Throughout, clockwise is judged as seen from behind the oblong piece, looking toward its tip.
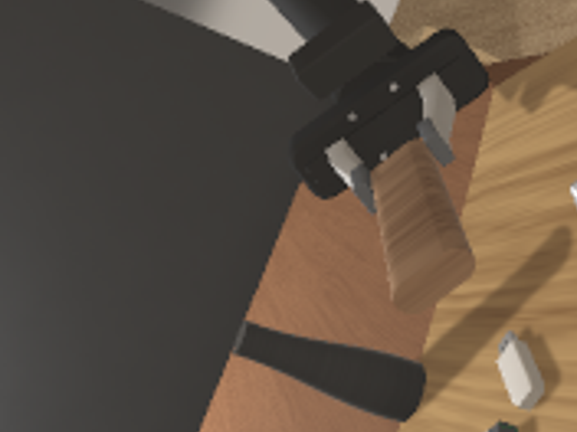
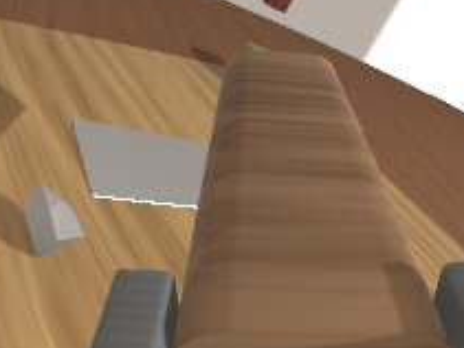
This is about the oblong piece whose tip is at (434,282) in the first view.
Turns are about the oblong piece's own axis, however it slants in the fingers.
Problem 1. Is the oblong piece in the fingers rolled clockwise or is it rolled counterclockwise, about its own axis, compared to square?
clockwise
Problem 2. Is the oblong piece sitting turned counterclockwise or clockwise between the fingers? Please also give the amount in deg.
clockwise, 5°
